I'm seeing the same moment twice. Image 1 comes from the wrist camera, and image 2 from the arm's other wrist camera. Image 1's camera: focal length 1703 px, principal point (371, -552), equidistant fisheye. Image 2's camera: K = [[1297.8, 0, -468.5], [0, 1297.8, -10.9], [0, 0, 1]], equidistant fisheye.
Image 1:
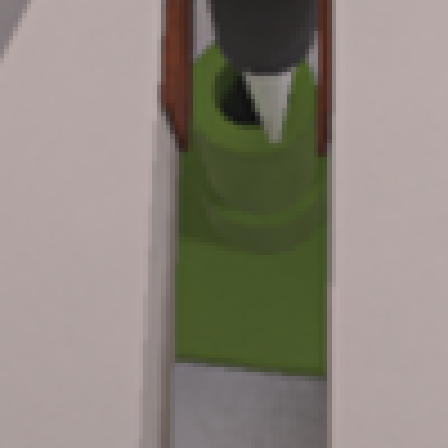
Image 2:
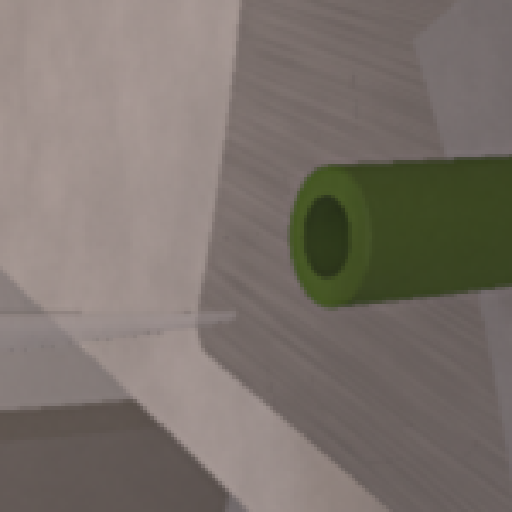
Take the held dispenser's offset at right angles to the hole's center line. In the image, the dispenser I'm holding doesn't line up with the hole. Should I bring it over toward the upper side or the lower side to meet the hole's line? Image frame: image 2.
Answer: upper
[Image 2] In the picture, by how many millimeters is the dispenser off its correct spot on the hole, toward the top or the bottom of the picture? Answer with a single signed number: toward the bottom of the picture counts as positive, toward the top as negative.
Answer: +8.0 mm
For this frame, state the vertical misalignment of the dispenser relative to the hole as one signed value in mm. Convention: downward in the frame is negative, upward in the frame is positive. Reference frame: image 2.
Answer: -8.0 mm
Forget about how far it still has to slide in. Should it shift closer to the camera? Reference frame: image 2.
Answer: No
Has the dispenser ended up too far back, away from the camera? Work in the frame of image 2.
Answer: No
